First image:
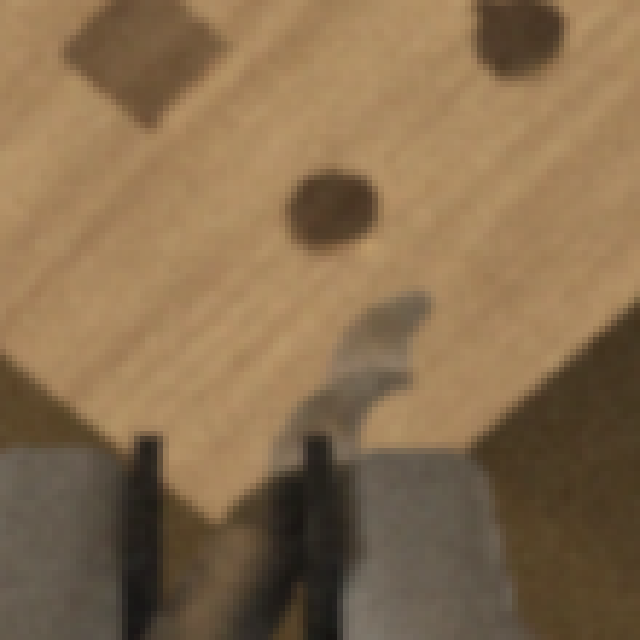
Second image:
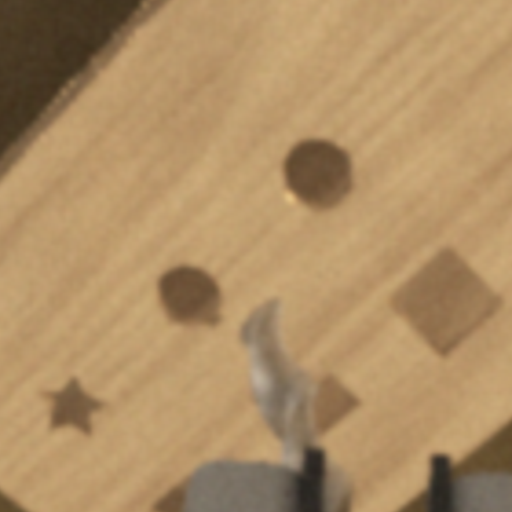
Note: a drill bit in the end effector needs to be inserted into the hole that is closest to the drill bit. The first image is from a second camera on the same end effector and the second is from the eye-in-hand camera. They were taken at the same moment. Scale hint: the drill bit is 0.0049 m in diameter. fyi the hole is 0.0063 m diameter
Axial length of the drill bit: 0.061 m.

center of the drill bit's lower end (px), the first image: (402, 318)
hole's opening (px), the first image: (334, 215)
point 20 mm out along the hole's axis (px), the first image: (346, 360)
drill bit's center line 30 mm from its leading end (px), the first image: (269, 540)
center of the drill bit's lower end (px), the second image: (260, 320)
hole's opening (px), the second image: (316, 174)
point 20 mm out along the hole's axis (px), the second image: (301, 266)
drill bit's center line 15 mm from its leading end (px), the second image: (299, 430)
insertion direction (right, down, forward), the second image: [0.03, -0.59, 0.81]
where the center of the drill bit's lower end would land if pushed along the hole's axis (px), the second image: (281, 214)
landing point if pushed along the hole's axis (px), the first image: (382, 161)

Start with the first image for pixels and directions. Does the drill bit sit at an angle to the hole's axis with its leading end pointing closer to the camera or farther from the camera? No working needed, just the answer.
farther

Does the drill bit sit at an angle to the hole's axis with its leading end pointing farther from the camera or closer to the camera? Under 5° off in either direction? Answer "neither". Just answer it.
farther

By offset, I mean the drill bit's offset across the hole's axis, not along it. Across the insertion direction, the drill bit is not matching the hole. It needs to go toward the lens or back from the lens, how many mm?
Back from the lens, 3.5 mm.

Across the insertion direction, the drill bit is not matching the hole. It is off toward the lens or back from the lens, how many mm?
Toward the lens, 3.5 mm.

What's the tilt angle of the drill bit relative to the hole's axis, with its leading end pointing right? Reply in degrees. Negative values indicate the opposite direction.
15

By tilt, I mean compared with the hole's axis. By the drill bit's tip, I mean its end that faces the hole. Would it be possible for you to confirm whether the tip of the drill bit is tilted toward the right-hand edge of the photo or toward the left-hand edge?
It is tilted toward the right-hand edge.
